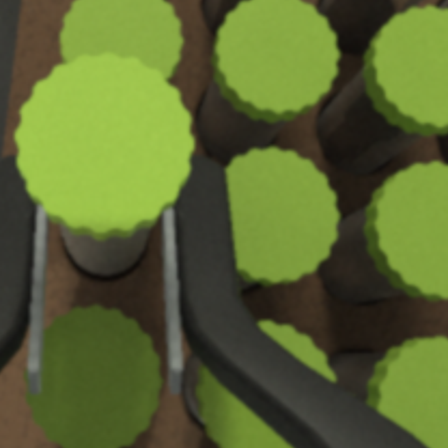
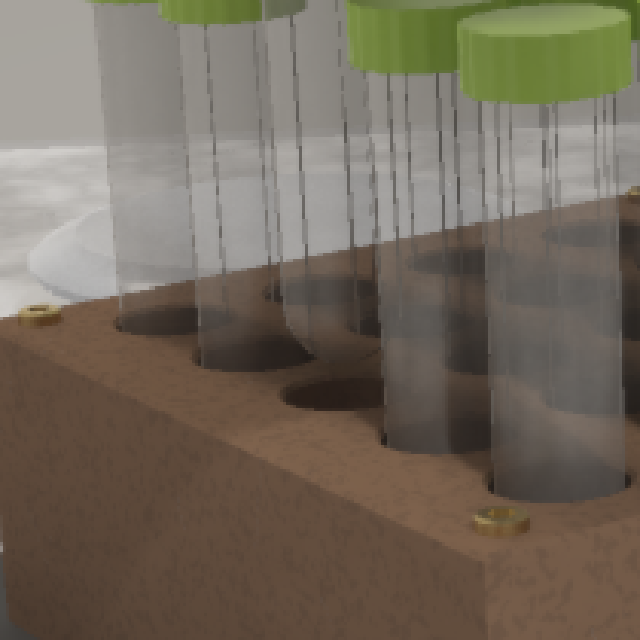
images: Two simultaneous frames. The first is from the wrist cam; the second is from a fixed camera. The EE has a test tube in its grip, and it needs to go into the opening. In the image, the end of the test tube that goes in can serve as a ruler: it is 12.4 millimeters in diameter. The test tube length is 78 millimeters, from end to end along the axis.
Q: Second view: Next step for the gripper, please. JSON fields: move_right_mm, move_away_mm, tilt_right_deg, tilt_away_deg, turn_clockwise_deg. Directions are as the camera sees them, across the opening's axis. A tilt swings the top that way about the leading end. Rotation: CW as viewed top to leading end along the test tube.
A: {"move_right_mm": 0.0, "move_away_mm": 0.2, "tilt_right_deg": 0, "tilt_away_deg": 0, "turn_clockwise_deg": 0}
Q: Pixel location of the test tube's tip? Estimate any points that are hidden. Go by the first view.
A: [105, 234]
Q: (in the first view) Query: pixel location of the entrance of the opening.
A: [106, 235]
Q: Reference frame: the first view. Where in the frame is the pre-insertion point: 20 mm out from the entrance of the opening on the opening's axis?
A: [106, 220]
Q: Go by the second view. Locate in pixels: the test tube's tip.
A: [346, 359]
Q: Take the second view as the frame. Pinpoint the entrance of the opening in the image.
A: [348, 391]
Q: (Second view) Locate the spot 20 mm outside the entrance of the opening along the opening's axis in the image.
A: [337, 203]
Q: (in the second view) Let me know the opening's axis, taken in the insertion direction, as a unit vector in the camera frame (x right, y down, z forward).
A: [0.06, 0.92, 0.38]
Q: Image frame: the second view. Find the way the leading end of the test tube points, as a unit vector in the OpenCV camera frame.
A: [0.07, 0.92, 0.38]
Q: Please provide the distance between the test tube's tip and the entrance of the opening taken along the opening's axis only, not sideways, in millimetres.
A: 3.5 mm
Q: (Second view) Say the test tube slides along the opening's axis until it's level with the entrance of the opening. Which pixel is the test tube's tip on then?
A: [348, 391]
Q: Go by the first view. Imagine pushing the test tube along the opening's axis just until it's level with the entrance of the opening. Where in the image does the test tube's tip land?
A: [105, 237]
